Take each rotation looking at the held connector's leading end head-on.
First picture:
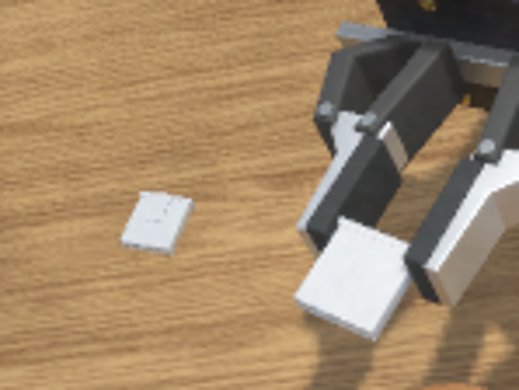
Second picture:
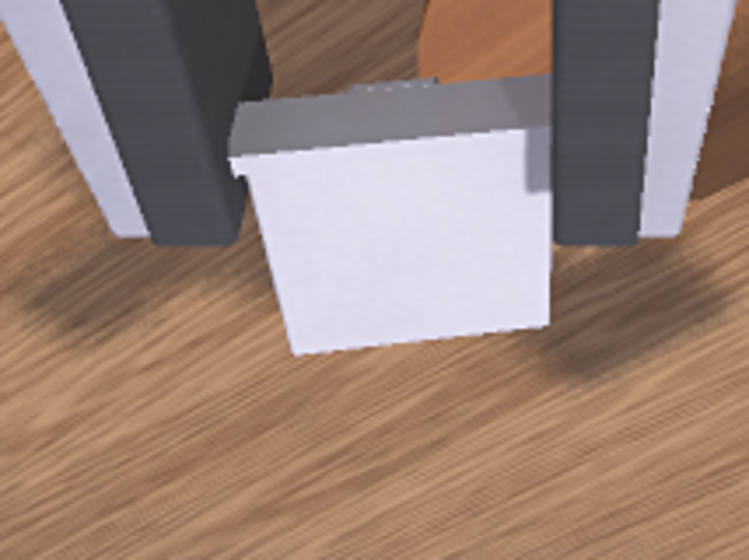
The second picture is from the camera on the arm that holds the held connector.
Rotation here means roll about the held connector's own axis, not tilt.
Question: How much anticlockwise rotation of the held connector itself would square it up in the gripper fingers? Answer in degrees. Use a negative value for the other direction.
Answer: 9

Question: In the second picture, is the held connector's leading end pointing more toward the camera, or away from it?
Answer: away
